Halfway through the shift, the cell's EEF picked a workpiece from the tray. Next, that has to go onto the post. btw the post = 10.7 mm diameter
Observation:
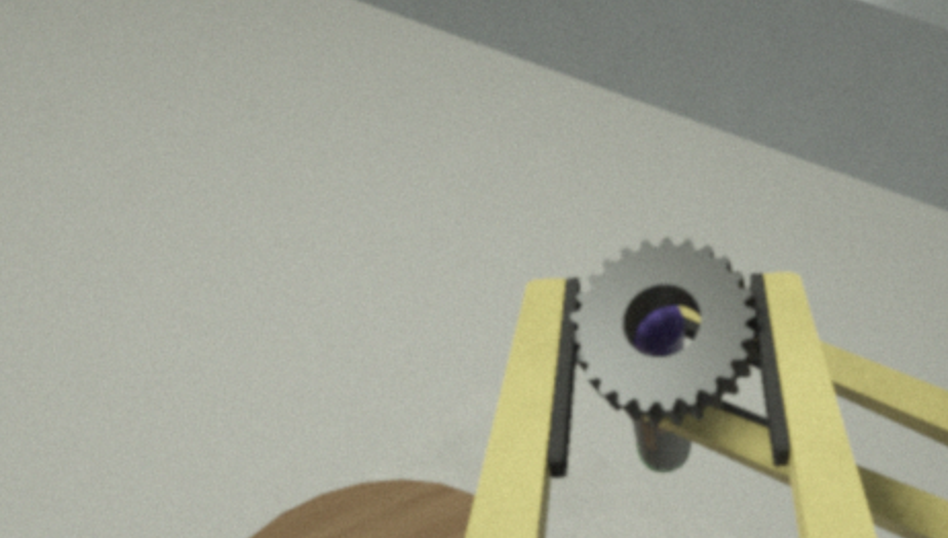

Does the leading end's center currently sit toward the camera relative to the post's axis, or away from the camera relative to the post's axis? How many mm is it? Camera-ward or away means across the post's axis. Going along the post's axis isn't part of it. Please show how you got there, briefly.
Leading end at (671, 340), post at (654, 318)
Gap along the axis ≈ 10.3 mm
Pushed straight on, it lands at (672, 362)
Its miss has a component of 44.7 px toward the camera
Scale that way ≈ 5.27 px/mm
Offset = 44.7 / 5.27 = 8.5 mm
Answer: Toward, 8.5 mm
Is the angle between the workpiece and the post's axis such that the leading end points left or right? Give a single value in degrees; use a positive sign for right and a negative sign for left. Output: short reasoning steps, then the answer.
Leading end at (671, 340)
10 mm back along its center line: (660, 316)
If it were straight, that would be at (670, 315)
The difference has a component of 10.9 px left
At about 6.65 px/mm, that's 10.9 / 6.65 = 1.6 mm
Its back end leans asin(1.6 / 10) = 9° that way, so its leading end points right
Answer: 9
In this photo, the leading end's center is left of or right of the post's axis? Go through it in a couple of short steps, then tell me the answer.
Leading end at (671, 340), post at (654, 318)
Gap along the axis ≈ 10.3 mm
Pushed straight on, it lands at (672, 362)
Its miss has a component of 15.7 px right
Scale that way ≈ 5.72 px/mm
Offset = 15.7 / 5.72 = 2.7 mm
Answer: Right
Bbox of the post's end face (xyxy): [633, 300, 674, 338]
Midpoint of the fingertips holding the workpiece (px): (666, 283)
